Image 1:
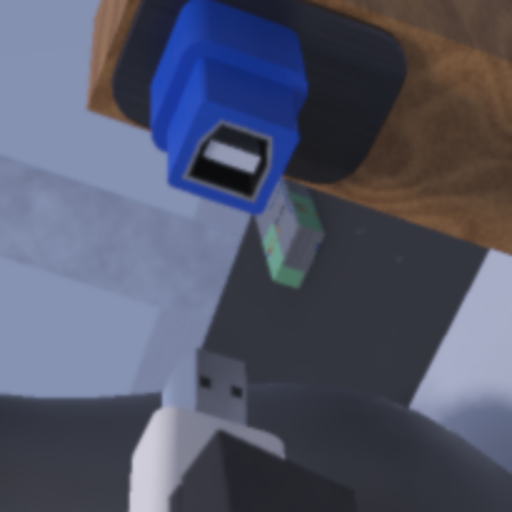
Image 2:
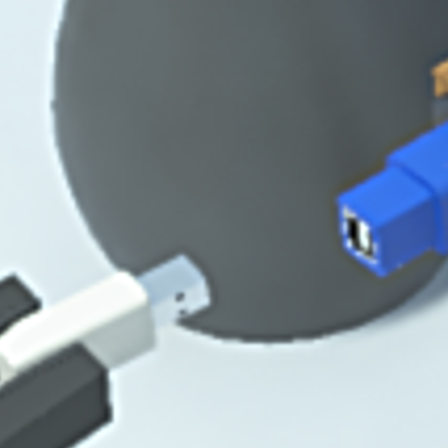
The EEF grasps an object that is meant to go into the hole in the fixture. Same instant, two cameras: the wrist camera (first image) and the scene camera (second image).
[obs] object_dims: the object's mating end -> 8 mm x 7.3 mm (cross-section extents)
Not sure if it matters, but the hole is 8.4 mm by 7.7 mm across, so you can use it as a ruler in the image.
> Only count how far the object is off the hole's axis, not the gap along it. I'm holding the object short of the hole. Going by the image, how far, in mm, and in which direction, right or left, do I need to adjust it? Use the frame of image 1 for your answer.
4 mm, right

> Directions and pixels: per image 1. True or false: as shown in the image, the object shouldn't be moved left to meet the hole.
True

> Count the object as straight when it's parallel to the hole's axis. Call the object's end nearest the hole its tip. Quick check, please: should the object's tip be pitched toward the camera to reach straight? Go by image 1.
No

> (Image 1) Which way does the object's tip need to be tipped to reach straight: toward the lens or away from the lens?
Away from the lens, by 4°.

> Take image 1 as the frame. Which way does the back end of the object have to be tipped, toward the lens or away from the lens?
Toward the lens

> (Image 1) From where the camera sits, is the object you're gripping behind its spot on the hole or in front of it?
Behind

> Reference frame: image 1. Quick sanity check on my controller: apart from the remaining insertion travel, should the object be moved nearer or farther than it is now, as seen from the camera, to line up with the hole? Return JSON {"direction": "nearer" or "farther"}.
{"direction": "nearer"}
